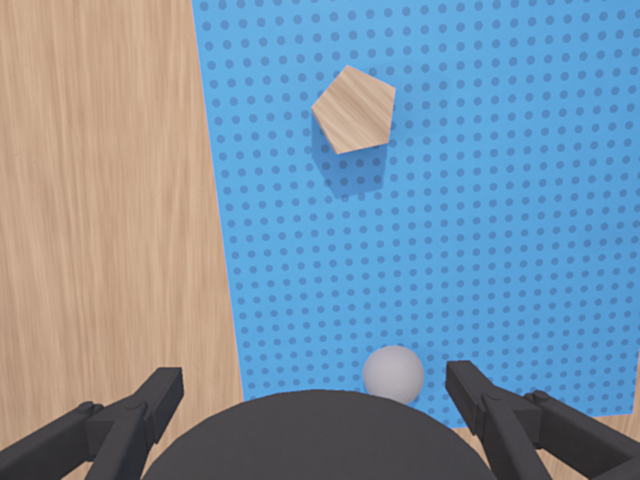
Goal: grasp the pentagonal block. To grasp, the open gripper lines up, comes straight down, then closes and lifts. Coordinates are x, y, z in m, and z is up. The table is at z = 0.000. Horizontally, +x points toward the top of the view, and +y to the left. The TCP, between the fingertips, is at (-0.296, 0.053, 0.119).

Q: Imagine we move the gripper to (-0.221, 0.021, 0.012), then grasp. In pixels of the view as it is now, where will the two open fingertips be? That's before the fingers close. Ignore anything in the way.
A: (280, 176) and (445, 174)

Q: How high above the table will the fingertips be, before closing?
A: 0.012 m

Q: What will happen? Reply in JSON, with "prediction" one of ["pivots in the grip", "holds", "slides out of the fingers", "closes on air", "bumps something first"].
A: {"prediction": "closes on air"}

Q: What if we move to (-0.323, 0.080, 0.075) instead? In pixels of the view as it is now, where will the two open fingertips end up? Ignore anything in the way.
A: (161, 381) and (361, 376)

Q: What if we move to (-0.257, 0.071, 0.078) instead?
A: (167, 259) and (384, 256)
